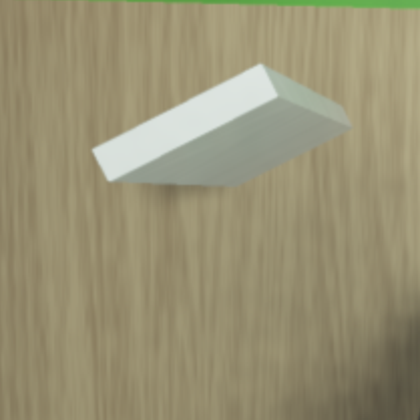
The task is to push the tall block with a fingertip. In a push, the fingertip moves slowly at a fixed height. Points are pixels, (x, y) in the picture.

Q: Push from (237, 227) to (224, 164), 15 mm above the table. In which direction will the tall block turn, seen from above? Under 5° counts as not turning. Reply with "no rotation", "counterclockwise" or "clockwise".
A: clockwise
